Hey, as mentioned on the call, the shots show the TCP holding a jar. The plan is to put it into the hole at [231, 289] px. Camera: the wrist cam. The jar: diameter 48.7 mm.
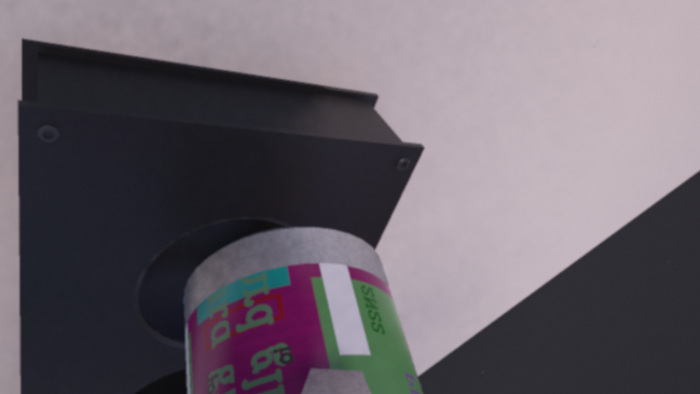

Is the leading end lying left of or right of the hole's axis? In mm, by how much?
Right, 14.2 mm
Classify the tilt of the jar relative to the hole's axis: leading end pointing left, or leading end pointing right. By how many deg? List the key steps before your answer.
Leading end at (285, 283)
20 mm back along its center line: (298, 358)
If it were straight, that would be at (312, 347)
The difference has a component of 16.9 px left
At about 4.5 px/mm, that's 16.9 / 4.5 = 3.8 mm
Its back end leans asin(3.8 / 20) = 11° that way, so its leading end points right
Final answer: Right, 11°
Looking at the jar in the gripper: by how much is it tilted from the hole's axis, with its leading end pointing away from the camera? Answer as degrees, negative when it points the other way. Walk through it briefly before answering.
If it were straight, the jar would be seen about 50° from end-on
It's seen about 58° from end-on
Its back end leans 58 - 50 = 8° away from the camera, so its leading end points toward the camera
Final answer: -8
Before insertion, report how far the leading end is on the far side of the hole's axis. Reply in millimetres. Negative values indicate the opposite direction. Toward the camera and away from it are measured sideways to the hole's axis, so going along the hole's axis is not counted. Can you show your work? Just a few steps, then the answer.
Leading end at (285, 283), hole at (231, 289)
Gap along the axis ≈ 23.9 mm
Pushed straight in, it lands at (258, 222)
Its miss has a component of 52.7 px toward the camera
Scale that way ≈ 2.39 px/mm
Offset = 52.7 / 2.39 = 22.1 mm
Final answer: -22.1
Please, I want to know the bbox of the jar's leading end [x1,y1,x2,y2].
[192, 226, 372, 328]
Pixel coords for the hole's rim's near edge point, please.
(204, 229)
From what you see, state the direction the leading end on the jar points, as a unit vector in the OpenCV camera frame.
[-0.19, -0.78, 0.60]
